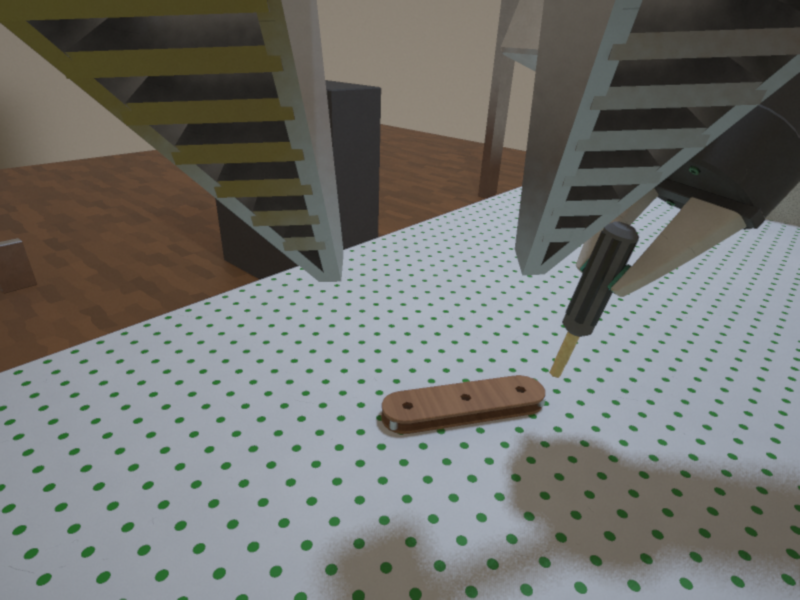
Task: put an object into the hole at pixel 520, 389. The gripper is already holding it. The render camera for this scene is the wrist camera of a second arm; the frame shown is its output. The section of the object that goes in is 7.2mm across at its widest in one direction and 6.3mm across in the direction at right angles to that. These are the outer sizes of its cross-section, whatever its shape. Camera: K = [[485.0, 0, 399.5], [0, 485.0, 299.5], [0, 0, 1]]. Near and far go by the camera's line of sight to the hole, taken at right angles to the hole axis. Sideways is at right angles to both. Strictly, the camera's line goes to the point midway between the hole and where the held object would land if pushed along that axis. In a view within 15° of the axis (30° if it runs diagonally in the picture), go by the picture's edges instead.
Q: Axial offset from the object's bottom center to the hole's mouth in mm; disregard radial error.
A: 34.2 mm
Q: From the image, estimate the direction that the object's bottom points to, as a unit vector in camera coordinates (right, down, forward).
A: [-0.19, 0.83, 0.52]
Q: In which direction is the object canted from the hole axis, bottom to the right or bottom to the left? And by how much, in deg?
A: 9° left
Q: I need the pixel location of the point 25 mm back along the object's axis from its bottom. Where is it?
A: (570, 341)
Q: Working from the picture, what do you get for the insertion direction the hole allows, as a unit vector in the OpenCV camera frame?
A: [-0.04, 0.88, 0.48]
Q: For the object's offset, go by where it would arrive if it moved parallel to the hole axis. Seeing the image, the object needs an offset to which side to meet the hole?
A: The left
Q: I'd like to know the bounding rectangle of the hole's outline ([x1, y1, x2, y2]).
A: [515, 386, 526, 393]
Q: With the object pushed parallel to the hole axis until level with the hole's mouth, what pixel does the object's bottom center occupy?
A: (544, 418)
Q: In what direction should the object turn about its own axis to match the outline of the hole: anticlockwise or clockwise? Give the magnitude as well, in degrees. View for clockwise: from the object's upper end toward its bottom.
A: Hard to tell from this view: probably between 16° clockwise and 21° anticlockwise. I'd look again from closer, or from another side.
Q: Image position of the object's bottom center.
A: (554, 374)
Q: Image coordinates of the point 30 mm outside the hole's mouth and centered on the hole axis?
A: (528, 353)
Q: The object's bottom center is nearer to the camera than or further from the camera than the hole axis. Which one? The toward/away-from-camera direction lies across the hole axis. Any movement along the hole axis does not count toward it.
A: Nearer
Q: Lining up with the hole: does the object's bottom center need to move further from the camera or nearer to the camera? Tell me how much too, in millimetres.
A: 23.0 mm further
